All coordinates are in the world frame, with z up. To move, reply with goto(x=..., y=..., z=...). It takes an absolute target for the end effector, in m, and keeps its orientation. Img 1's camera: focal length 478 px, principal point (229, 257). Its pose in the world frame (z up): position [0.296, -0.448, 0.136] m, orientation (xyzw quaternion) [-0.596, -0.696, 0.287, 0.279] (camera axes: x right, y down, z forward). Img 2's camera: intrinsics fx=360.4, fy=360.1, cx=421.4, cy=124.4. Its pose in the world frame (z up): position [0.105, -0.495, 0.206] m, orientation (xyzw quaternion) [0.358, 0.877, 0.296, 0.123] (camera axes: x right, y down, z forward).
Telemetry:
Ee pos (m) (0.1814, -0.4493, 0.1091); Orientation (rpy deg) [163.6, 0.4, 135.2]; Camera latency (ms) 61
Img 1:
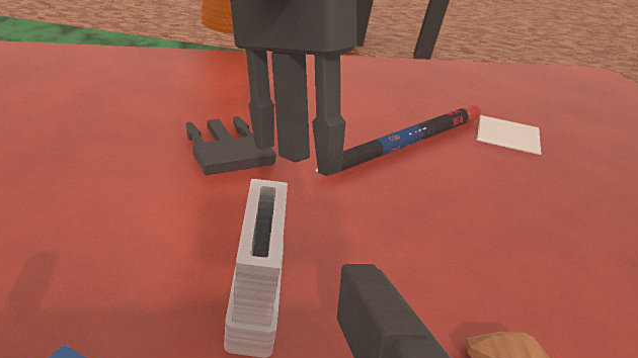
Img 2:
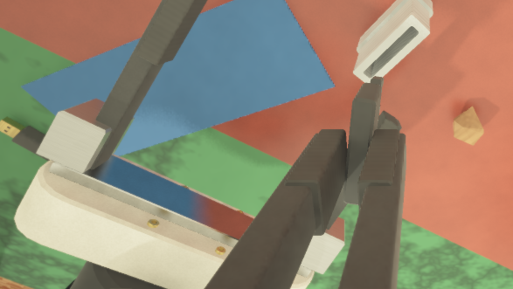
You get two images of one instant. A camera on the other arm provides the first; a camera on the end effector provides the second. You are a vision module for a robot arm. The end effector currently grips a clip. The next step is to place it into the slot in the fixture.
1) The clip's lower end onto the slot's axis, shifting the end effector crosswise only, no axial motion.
goto(x=0.1681, y=-0.4551, z=0.1091)
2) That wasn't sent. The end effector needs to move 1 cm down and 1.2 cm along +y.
goto(x=0.1814, y=-0.4373, z=0.0991)
